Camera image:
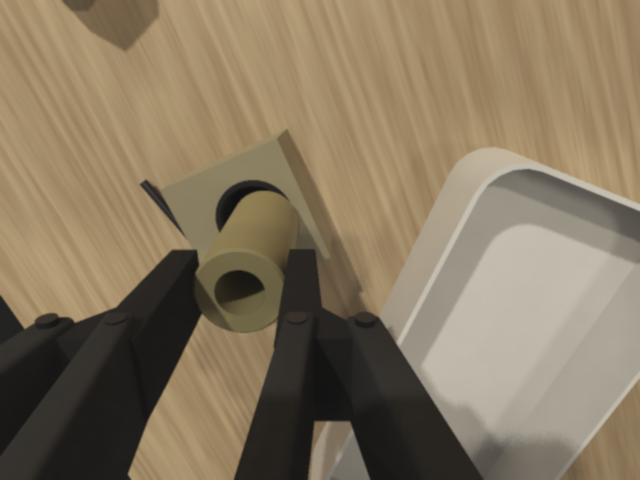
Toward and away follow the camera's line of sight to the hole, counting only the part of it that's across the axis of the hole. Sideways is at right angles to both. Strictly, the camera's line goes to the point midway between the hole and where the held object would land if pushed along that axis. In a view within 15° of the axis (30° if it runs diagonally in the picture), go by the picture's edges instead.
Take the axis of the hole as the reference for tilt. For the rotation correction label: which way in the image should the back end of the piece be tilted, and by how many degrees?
Left, 2°
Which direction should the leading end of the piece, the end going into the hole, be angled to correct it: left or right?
right
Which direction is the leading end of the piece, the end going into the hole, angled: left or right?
left
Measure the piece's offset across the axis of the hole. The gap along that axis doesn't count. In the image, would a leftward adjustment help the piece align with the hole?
Yes
